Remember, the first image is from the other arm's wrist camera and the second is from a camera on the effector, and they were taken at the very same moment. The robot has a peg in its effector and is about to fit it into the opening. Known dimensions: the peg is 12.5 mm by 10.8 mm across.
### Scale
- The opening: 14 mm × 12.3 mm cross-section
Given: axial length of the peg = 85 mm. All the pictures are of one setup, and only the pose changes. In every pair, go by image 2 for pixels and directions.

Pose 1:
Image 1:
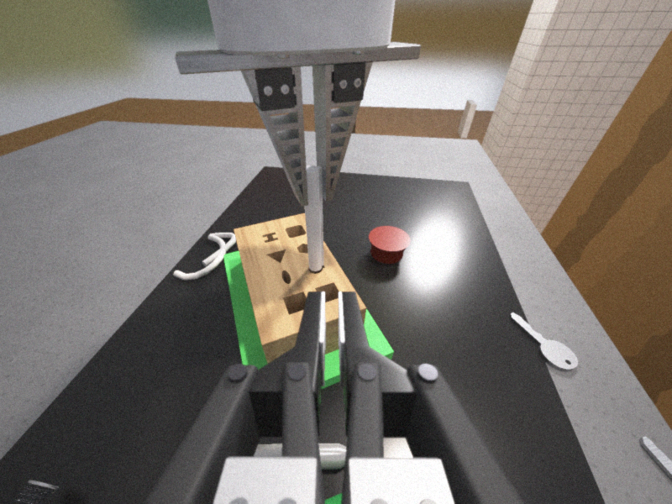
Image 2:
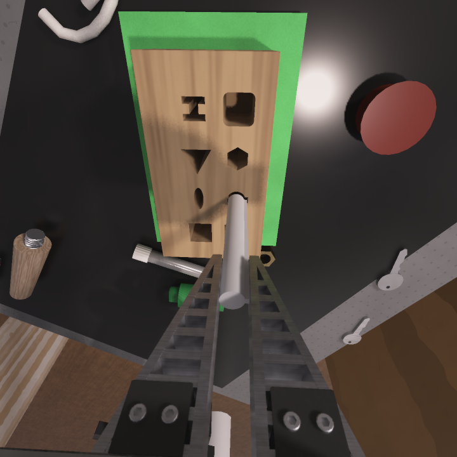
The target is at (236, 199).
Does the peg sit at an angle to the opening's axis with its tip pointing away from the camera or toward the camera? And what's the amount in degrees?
0°
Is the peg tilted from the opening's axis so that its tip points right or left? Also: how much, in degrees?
0°
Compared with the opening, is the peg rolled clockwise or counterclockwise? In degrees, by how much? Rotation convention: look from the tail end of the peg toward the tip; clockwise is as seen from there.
0°

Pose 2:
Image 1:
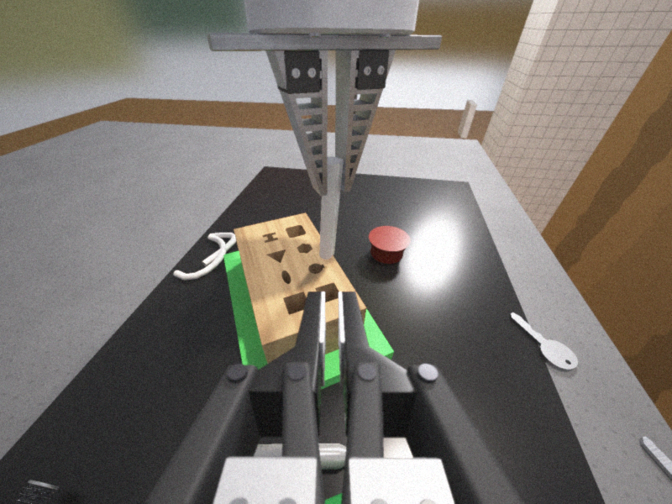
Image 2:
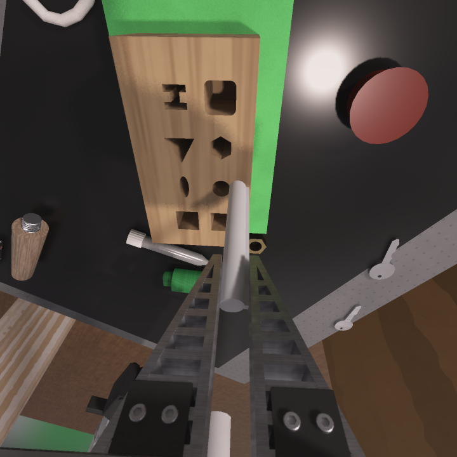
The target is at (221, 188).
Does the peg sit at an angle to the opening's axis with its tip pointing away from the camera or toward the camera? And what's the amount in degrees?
Toward, 6°
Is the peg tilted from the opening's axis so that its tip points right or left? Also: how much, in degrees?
Left, 2°
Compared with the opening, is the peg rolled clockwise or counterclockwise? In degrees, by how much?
Clockwise, 7°

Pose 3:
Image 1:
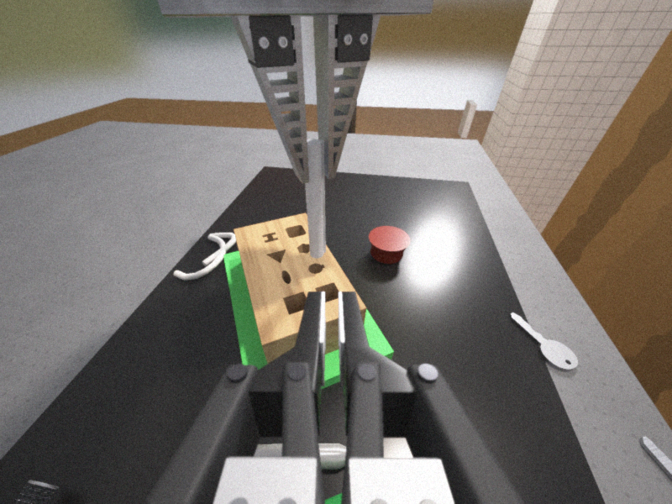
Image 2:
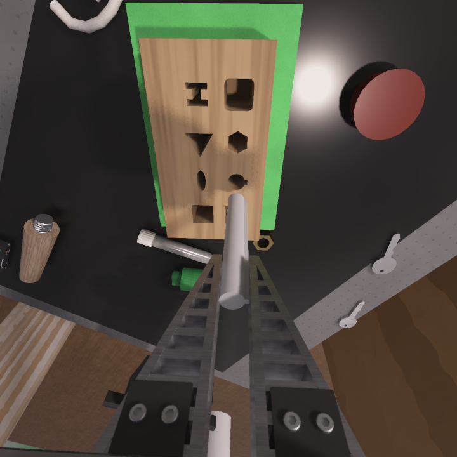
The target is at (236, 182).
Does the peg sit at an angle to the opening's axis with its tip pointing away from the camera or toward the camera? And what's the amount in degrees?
0°
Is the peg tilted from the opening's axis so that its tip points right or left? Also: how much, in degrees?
0°
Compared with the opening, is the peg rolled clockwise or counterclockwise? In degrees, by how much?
0°

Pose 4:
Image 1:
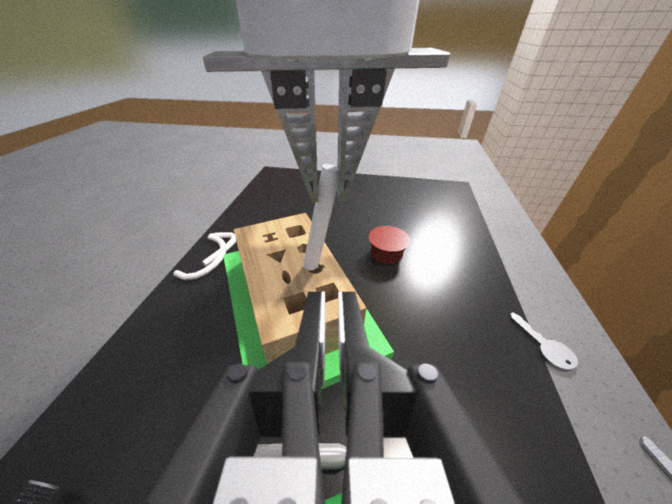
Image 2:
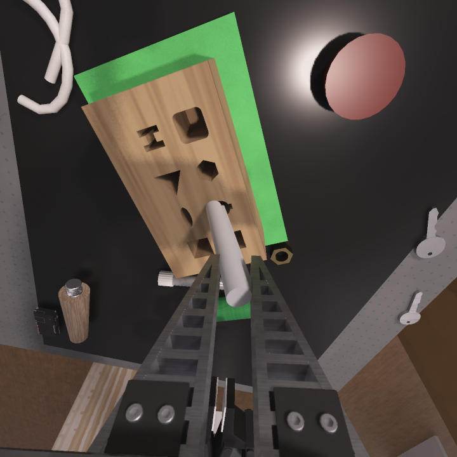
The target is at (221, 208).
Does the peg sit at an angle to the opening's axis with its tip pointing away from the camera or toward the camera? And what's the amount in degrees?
Away, 5°
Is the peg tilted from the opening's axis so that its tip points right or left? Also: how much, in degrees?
Left, 12°
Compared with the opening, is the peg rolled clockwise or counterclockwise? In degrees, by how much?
Clockwise, 18°

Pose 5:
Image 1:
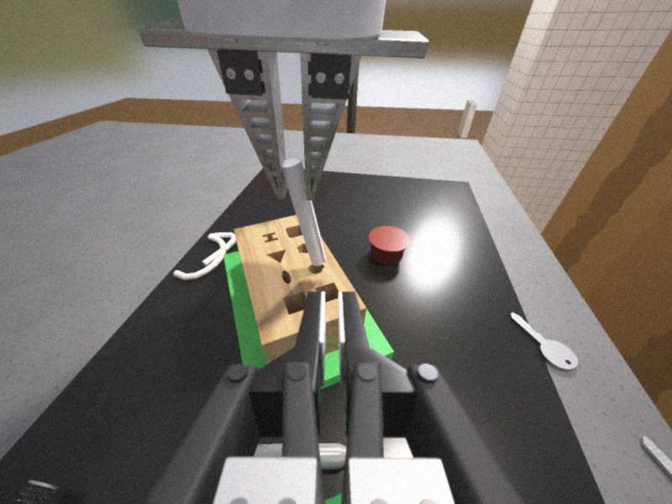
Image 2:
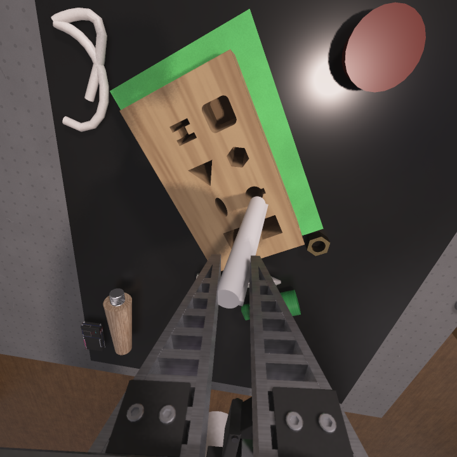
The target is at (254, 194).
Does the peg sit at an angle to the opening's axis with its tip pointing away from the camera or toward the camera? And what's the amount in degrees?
Toward, 3°
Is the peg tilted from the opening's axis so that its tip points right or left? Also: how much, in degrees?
Right, 9°
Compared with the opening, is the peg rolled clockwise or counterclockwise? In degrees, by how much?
Clockwise, 34°
